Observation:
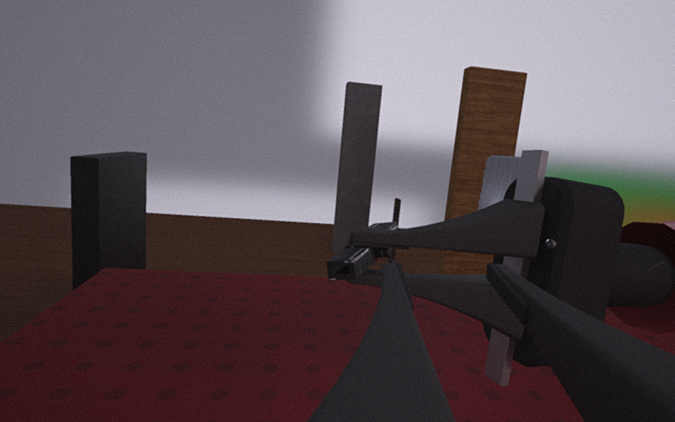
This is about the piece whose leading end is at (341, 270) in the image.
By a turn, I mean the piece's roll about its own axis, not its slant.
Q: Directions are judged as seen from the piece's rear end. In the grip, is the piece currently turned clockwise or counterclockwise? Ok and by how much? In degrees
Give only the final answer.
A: 14.3 deg clockwise
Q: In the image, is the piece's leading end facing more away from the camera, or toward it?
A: Toward
